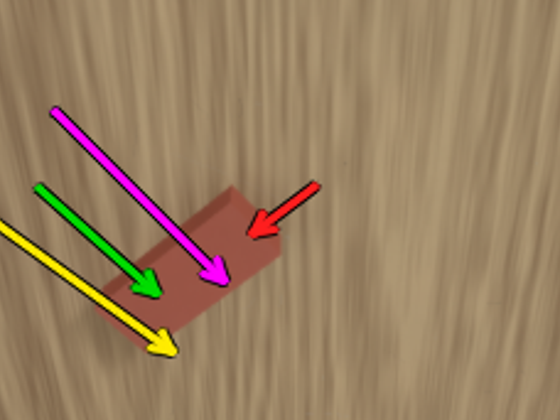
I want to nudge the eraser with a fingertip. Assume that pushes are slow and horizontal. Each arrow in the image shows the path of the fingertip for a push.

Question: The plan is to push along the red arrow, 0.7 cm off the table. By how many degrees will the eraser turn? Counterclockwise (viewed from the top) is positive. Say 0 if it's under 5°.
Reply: 0
